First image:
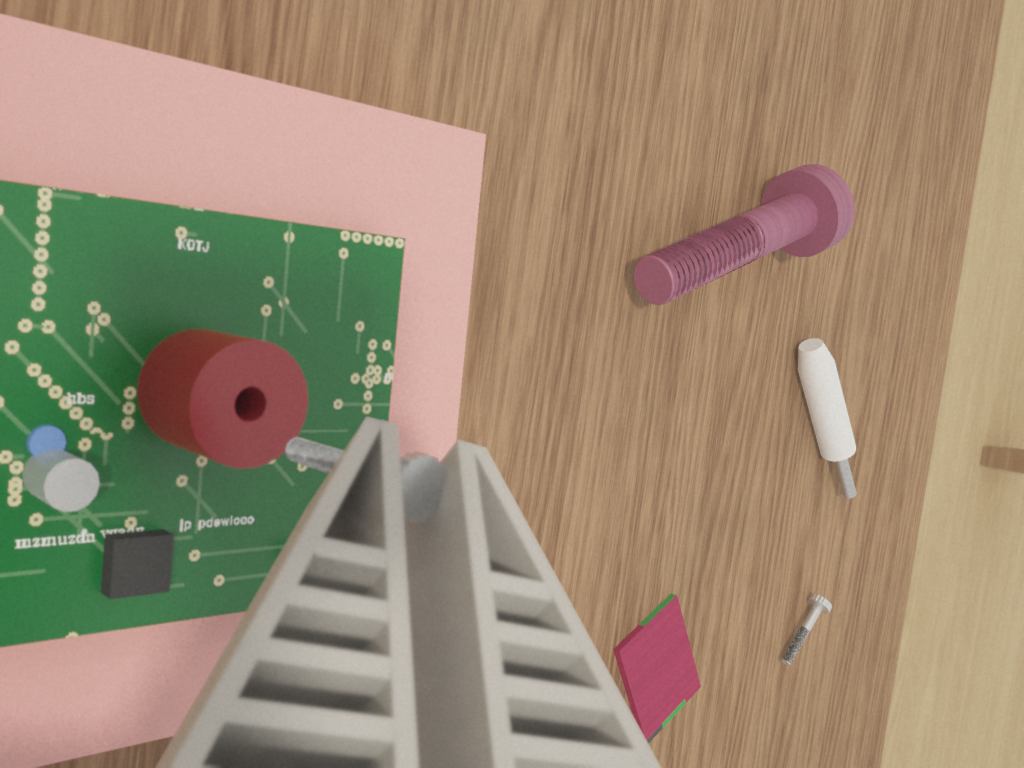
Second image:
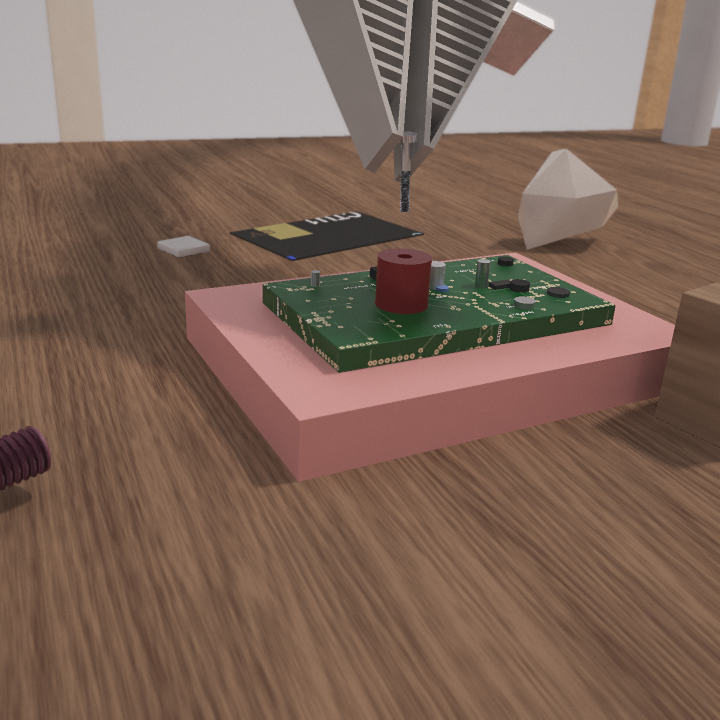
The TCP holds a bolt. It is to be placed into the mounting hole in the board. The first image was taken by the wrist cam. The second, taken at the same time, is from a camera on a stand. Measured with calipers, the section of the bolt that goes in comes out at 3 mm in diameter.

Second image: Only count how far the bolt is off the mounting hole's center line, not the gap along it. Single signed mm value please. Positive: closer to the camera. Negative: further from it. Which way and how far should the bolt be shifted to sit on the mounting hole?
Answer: 3.5

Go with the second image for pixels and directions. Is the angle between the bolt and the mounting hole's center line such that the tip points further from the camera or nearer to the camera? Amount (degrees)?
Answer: 1° further

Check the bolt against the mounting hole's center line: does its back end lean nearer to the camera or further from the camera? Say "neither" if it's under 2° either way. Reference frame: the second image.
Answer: neither

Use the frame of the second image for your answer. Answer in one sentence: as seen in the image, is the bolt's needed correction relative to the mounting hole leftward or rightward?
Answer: Its needed correction is rightward.

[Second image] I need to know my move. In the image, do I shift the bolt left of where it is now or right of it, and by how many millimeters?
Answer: Right of it, 1.1 mm

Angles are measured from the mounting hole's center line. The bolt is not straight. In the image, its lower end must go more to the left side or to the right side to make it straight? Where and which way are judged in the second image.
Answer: left

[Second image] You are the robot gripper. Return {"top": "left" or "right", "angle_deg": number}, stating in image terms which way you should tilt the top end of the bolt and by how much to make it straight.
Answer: {"top": "right", "angle_deg": 3}
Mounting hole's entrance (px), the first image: (251, 404)
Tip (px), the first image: (295, 449)
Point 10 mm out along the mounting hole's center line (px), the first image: (291, 416)
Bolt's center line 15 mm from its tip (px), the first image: (373, 473)
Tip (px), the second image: (404, 211)
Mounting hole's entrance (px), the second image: (405, 256)
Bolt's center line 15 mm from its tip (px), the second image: (405, 162)
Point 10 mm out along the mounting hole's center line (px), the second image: (407, 224)
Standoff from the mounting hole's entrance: 13.0 mm
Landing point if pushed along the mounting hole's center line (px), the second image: (401, 252)
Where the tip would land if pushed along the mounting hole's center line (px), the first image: (242, 431)
